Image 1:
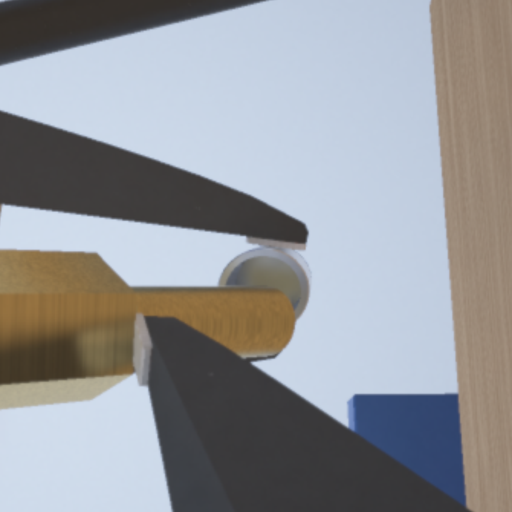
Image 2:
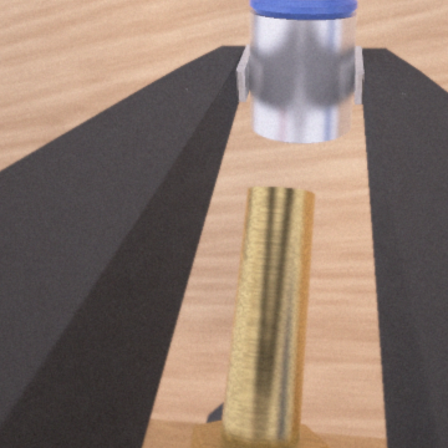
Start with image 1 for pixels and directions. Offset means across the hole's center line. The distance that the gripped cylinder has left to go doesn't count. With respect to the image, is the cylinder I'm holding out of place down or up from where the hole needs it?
down
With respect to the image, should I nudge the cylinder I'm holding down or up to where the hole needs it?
up
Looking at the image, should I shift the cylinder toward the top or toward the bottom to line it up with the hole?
Shift it toward the top of the image.
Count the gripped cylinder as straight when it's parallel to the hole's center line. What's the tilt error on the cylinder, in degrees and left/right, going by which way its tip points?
36° right
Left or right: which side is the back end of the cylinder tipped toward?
Left
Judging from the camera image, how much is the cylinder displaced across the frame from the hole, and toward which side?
3 mm toward the right
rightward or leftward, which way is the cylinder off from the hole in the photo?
rightward
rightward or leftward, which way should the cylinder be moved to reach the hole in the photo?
leftward
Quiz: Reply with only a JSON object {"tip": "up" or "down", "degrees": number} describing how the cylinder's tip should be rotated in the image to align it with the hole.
{"tip": "up", "degrees": 3}
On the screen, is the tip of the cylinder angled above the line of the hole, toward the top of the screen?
No
